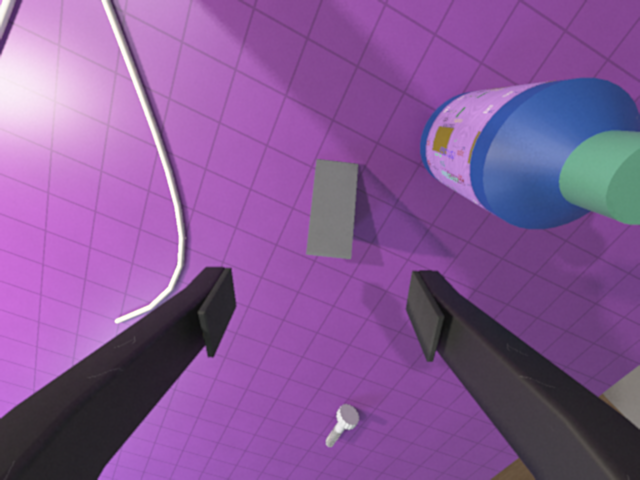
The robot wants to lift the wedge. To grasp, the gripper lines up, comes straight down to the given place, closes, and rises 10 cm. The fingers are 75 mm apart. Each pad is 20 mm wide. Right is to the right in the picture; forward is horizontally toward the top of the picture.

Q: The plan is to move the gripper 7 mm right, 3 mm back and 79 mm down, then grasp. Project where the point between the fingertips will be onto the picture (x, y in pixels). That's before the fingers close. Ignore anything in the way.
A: [332, 227]

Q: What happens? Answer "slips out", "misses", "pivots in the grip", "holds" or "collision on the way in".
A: slips out

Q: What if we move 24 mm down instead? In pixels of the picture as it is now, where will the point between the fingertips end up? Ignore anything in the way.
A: [320, 262]

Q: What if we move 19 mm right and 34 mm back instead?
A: [360, 348]
